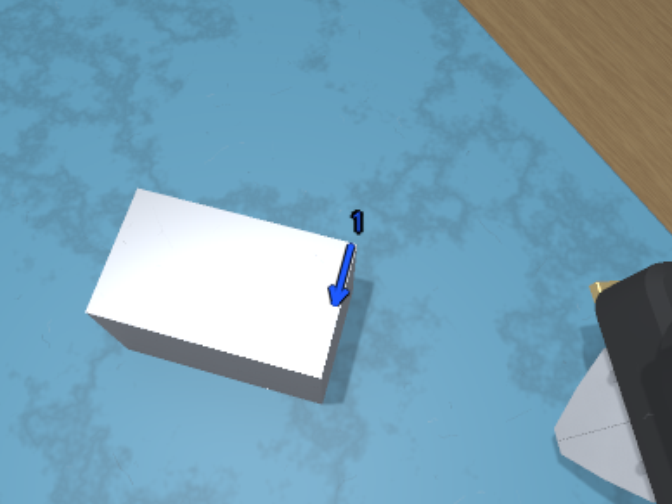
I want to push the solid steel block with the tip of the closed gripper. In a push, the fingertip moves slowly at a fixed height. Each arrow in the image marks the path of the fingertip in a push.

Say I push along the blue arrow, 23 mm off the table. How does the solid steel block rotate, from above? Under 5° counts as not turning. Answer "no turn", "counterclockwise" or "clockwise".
clockwise
